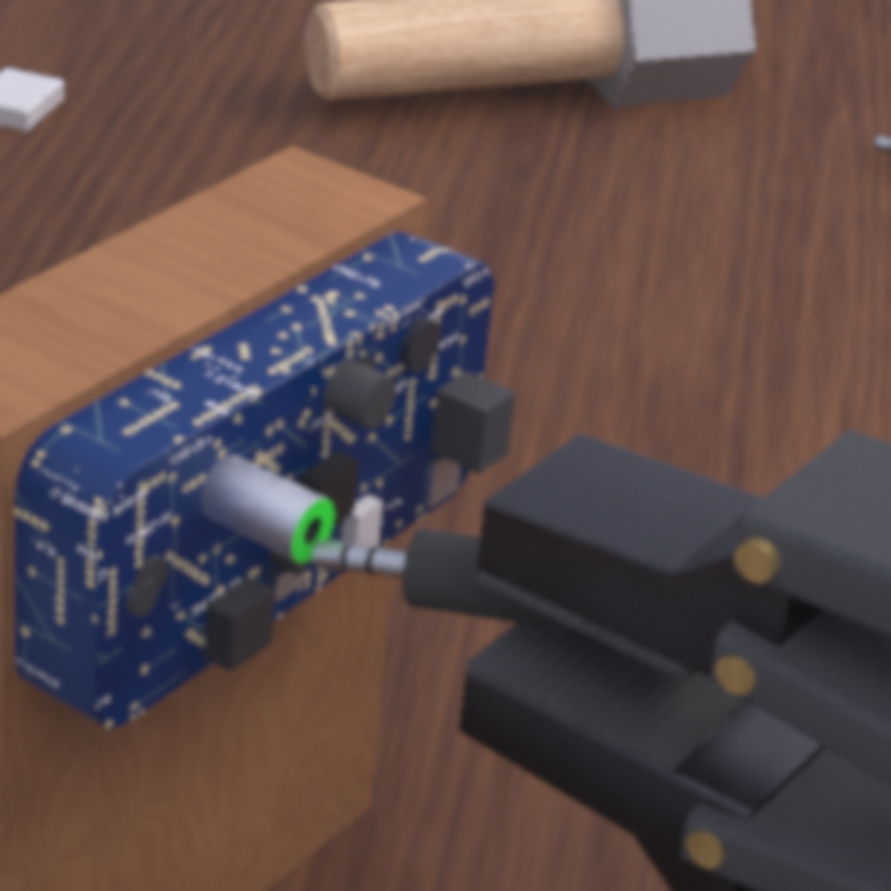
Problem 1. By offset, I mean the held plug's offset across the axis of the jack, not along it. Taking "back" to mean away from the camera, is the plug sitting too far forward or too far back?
too far back
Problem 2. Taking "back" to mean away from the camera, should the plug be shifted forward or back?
forward
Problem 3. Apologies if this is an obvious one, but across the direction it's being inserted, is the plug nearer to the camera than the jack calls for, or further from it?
further
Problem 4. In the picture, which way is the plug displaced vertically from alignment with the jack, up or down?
Down
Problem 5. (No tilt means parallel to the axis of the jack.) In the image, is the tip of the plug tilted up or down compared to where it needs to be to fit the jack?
down
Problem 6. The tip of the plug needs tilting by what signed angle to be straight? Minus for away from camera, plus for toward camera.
-6°
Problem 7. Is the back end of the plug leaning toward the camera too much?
No
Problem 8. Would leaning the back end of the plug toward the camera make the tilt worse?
No
